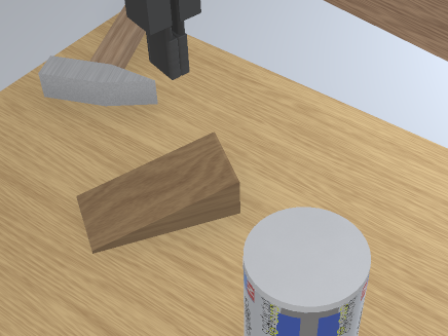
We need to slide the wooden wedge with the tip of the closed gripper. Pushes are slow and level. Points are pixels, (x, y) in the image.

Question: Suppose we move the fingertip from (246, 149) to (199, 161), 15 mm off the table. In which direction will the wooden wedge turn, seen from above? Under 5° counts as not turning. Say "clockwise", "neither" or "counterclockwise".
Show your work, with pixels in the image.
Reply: In the image, it goes mostly left.
The center of mass is at (176, 190).
The push's line passes above the center of mass.
Pushing left, above the center of mass, turns it counterclockwise.
Answer: counterclockwise
